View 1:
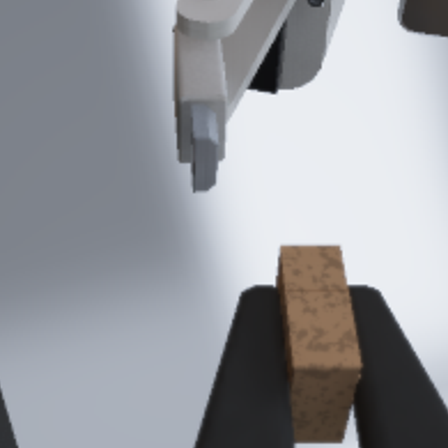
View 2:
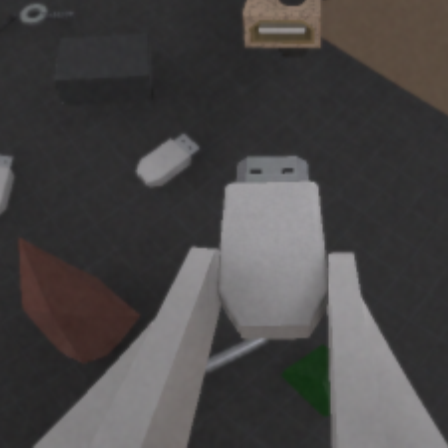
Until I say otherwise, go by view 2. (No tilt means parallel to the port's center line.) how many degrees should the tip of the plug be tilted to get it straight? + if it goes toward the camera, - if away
-2°
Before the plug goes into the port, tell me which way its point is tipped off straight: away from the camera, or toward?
Toward
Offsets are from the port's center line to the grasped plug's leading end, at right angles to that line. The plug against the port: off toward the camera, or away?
away
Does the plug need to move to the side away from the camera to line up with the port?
No
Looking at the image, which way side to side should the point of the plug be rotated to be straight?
Right
